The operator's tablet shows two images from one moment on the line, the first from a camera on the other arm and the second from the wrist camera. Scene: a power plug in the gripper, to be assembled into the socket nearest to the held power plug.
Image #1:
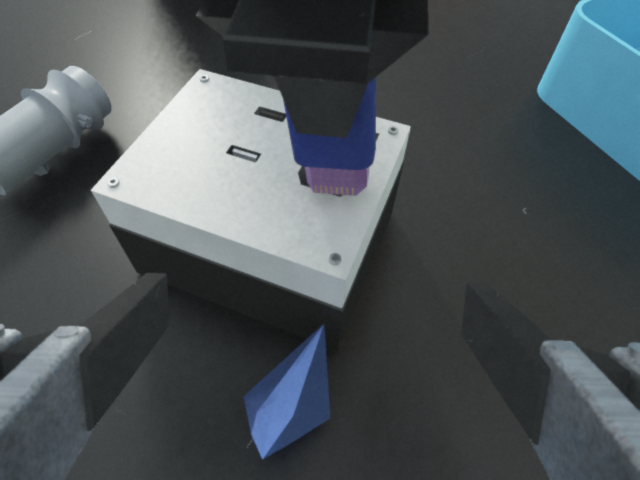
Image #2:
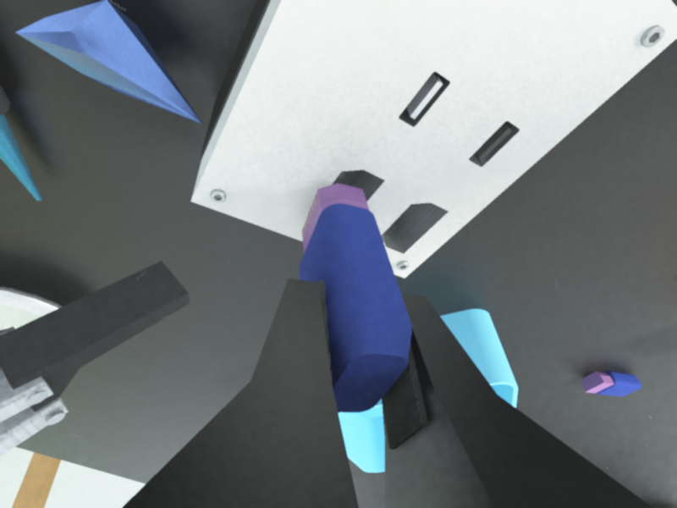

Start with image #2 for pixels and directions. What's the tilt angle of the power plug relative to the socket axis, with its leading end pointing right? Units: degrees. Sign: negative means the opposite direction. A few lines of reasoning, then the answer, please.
Leading end at [329, 214]
50 mm back along its center line: [362, 379]
If it were straight, that would be at [345, 393]
The difference has a component of 18.2 px right
At about 5.38 px/mm, that's 18.2 / 5.38 = 3.4 mm
Its rear end leans asin(3.4 / 50) = 4° that way, so its leading end points left
So: -4
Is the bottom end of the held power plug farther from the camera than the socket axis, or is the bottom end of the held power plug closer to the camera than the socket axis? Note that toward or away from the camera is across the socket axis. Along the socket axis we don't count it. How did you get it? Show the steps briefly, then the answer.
Image #2: leading end at [329, 214], socket at [345, 198]
Image #1: leading end at [337, 182], socket at [326, 178]
Let g be the gap along the axis, d the offset away from image #2's camera, and s the offset to the right in image #2
s ≈ -4.9 mm
In image #2 it looks 3.6 mm out along the axis: 0.65 g + 0.76 d + 0.03 s = 3.6
In image #1 it looks 3.8 mm across the axis (right is positive): 0.95 d - 0.3 s = 3.8
Solving: g = 2.9 mm, d = 2.5 mm
So: farther
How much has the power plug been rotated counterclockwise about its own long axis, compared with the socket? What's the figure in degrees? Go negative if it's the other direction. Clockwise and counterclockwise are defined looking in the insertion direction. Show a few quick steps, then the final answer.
Across its leading end, its midline runs from [309, 210] to [348, 218]
Matched to the socket, that would run from [310, 207] to [346, 221]
So it's rolled about 11° counterclockwise
So: 11
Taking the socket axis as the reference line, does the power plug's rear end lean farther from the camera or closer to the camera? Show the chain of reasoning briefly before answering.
Leading end at [329, 214]
50 mm back along its center line: [362, 379]
If it were straight, that would be at [345, 393]
The difference has a component of 10.5 px closer to the camera
At about 2.21 px/mm, that's 10.5 / 2.21 = 4.8 mm
Its rear end leans asin(4.8 / 50) = 6° that way, so its leading end points farther from the camera
So: closer
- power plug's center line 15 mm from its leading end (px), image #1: [334, 149]
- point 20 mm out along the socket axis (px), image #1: [328, 136]
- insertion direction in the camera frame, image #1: [-0.01, 0.58, 0.82]
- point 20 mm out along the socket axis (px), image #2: [352, 253]
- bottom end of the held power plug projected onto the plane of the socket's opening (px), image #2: [328, 207]
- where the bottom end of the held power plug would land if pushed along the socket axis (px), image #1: [337, 187]
